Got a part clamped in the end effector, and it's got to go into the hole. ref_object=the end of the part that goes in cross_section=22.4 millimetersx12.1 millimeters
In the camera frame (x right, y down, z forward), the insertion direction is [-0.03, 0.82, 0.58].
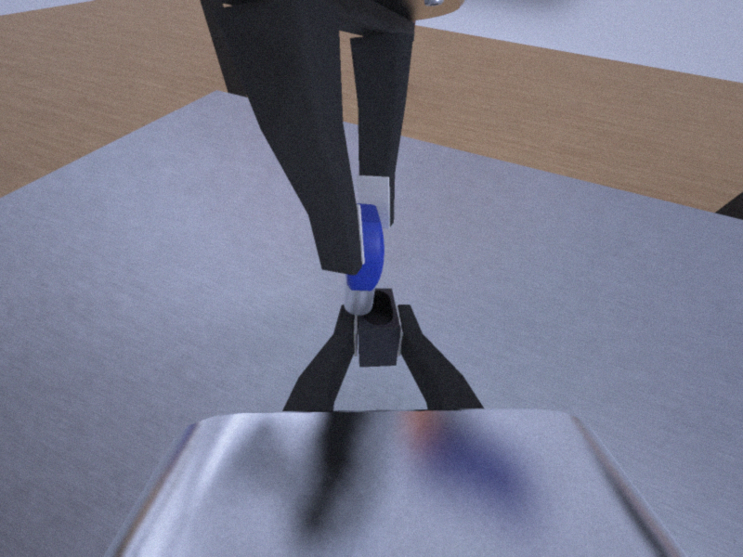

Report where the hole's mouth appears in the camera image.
(377, 306)

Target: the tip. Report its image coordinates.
(357, 298)

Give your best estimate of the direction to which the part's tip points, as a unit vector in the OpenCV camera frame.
[-0.12, 0.82, 0.57]

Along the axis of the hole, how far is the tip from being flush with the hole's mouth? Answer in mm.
1.3 mm

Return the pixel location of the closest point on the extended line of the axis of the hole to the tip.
(377, 304)

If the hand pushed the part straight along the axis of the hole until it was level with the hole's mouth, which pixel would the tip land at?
(357, 301)

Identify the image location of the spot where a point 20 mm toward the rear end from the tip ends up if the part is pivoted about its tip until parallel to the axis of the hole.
(357, 260)

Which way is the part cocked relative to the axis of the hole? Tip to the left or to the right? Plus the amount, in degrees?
left, 5.2 degrees

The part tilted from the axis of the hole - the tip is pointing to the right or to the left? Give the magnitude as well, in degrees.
left, 5.2 degrees

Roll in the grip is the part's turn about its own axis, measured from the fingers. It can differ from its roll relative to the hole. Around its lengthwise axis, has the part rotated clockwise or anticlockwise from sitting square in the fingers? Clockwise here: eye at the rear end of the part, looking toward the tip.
anticlockwise

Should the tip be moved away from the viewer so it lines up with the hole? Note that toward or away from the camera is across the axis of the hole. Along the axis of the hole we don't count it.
no

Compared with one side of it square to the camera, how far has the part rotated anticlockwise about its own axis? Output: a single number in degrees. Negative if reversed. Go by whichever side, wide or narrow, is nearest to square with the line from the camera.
7.3
